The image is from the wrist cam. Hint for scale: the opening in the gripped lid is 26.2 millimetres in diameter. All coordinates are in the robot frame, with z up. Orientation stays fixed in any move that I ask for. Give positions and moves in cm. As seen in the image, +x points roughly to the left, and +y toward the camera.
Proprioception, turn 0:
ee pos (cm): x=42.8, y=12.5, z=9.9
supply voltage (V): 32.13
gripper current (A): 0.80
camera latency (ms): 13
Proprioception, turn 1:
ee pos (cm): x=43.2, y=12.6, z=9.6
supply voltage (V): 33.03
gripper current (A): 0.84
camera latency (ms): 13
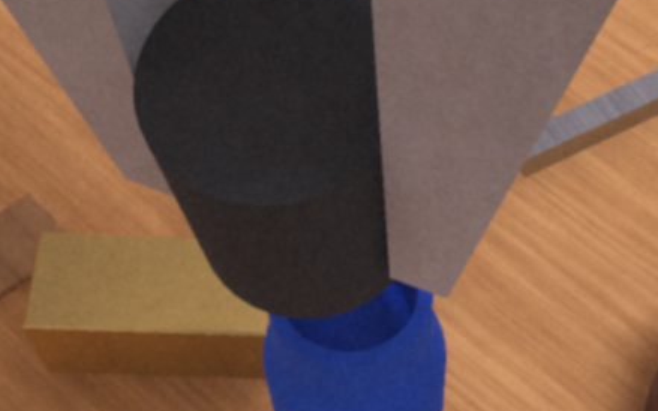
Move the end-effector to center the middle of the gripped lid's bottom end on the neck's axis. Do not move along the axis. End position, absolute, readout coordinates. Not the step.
x=42.8, y=12.5, z=9.6

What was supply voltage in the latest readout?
33.03 V

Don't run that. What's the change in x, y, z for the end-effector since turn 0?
x=0.4, y=0.1, z=-0.3

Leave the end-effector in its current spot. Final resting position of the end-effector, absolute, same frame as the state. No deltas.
x=43.2, y=12.6, z=9.6
